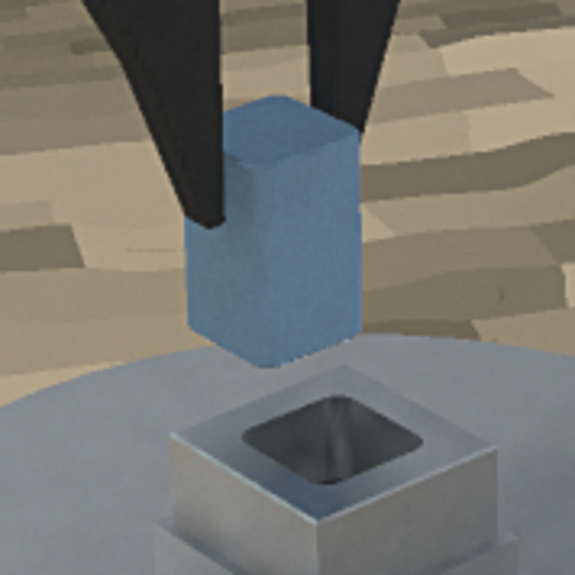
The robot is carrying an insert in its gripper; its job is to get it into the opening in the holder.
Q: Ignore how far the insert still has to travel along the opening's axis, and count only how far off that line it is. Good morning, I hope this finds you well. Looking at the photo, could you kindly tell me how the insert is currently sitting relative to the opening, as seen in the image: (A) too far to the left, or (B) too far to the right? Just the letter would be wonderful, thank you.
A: A
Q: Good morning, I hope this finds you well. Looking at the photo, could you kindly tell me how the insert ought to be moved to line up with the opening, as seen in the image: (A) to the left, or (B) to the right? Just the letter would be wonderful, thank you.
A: B
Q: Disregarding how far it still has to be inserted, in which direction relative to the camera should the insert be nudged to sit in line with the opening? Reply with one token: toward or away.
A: toward
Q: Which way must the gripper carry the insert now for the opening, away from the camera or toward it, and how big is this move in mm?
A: Toward the camera, 9.5 mm.
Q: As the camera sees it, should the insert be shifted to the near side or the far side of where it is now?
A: the near side
